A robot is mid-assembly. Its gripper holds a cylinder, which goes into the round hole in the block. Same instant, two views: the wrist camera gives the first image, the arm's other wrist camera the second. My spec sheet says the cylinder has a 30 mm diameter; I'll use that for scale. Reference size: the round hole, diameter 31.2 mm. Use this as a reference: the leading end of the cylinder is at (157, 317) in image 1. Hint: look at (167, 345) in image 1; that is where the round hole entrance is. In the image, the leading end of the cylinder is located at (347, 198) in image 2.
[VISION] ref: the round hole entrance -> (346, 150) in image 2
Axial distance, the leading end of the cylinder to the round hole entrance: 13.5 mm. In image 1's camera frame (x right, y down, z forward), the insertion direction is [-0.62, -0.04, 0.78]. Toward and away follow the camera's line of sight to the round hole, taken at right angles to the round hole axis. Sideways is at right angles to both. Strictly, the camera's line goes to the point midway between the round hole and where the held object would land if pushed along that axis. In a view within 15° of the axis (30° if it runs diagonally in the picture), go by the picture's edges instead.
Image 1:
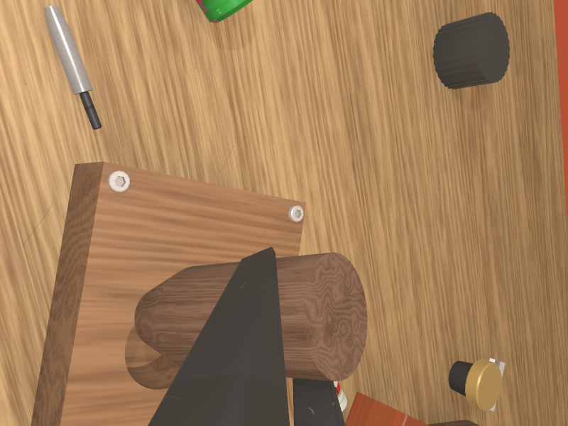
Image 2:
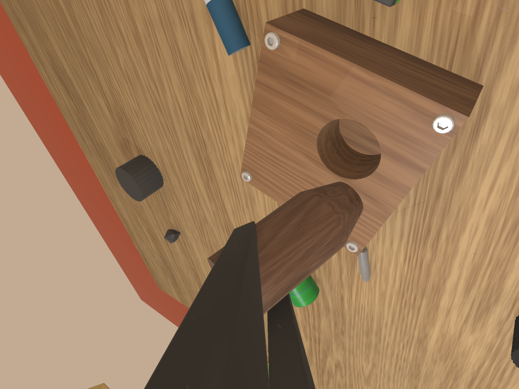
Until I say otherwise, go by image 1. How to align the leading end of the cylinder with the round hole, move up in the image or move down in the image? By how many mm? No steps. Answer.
down, 6.2 mm
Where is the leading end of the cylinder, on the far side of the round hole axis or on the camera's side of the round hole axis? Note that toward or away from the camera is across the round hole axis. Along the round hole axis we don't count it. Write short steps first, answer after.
Image 1: tip at (157, 317), round hole at (167, 345)
Image 2: tip at (347, 198), round hole at (346, 150)
Let g be the gap along the axis, d the offset away from image 1's camera, and s the offset downward in image 1
s ≈ -6.2 mm
In image 1 it looks -7.5 mm out along the axis: 0.51 g + 0.86 d + 0.03 s = -7.5
In image 2 it looks 15.9 mm out along the axis: 0.6 g - 0.19 d - 0.78 s = 15.9
Solving: g = 13.3 mm, d = -16.4 mm
Final answer: camera's side
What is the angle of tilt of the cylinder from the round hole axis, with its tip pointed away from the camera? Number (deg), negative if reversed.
-7
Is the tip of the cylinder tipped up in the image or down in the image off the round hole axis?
down
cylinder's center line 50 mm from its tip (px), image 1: (283, 315)
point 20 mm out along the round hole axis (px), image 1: (195, 361)
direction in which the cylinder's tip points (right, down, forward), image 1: [-0.80, 0.14, 0.58]
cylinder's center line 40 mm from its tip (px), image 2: (281, 250)
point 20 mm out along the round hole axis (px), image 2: (327, 172)
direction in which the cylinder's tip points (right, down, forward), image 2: [0.78, -0.53, 0.33]
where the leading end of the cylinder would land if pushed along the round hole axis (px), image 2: (358, 183)
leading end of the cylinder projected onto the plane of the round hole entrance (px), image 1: (141, 308)
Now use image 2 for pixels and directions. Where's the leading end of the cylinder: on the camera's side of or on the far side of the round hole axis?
far side
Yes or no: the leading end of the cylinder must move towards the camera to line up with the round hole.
yes
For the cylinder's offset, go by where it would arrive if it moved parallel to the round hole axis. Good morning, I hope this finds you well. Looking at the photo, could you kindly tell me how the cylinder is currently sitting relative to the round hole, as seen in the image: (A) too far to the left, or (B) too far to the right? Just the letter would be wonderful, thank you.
B
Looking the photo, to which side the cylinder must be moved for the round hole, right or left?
Left
